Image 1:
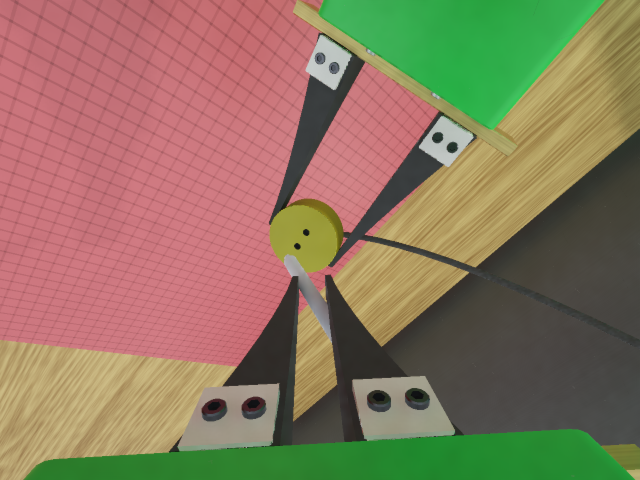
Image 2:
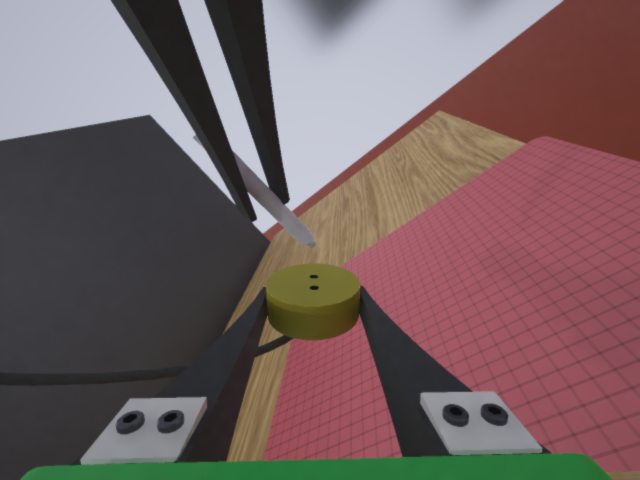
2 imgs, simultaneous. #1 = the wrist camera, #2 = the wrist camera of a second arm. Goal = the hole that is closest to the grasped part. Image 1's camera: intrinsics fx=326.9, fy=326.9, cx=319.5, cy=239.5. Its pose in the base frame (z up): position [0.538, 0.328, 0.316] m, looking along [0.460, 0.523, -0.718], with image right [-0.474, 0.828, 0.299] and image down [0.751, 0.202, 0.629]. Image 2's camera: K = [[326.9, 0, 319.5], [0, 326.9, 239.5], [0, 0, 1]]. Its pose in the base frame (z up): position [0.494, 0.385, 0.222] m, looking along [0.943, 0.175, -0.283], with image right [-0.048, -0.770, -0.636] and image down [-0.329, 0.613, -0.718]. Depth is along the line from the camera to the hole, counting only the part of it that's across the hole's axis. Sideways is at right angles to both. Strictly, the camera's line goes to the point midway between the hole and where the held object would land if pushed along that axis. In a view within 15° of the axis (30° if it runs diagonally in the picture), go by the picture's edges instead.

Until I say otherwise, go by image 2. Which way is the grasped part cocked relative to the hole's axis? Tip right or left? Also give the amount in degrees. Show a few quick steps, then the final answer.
Tip at (313, 245)
30 mm back along its center line: (271, 203)
If it were straight, that would be at (312, 184)
The difference has a component of 40.4 px left
At about 2.21 px/mm, that's 40.4 / 2.21 = 18.3 mm
Its back end leans asin(18.3 / 30) = 38° that way, so its tip points right
=> 38 degrees right
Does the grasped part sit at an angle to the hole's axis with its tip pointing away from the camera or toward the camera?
away
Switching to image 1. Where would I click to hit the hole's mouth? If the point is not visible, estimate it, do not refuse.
(297, 246)
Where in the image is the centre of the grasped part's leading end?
(287, 257)
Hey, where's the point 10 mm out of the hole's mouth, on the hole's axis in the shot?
(291, 252)
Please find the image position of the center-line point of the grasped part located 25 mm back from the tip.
(302, 280)
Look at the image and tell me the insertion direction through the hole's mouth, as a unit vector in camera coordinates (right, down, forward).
[0.29, -0.36, 0.89]
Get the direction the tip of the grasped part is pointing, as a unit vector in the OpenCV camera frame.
[-0.39, -0.45, 0.80]
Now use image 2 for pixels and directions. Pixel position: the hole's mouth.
(314, 276)
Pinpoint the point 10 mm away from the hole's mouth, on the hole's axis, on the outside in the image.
(313, 258)
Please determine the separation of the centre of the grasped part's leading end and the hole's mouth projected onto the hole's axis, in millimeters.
16.9
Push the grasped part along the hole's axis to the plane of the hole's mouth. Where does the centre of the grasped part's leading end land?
(313, 276)
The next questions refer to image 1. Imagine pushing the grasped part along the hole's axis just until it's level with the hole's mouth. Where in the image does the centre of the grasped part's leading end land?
(297, 246)
